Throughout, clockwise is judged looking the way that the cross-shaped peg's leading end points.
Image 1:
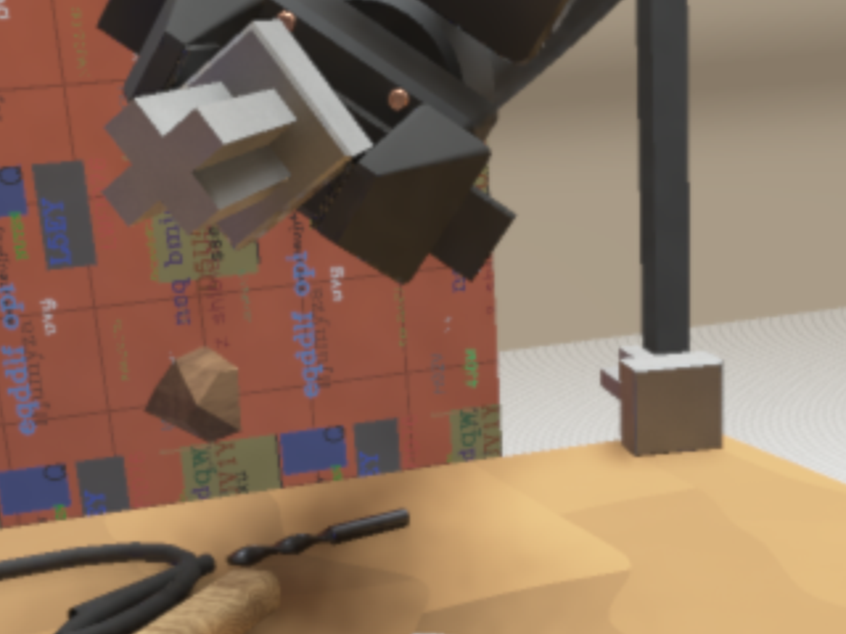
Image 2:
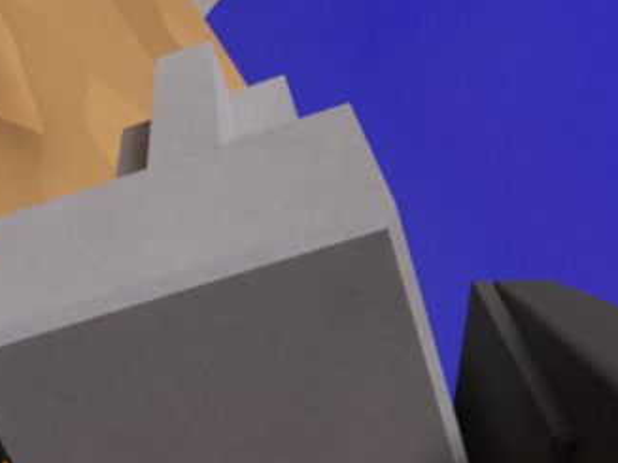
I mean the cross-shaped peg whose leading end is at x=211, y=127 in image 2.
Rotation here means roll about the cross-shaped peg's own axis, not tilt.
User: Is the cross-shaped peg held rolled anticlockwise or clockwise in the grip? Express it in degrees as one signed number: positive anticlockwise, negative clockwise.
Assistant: 19
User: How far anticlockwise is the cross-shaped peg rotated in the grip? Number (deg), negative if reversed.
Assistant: 19
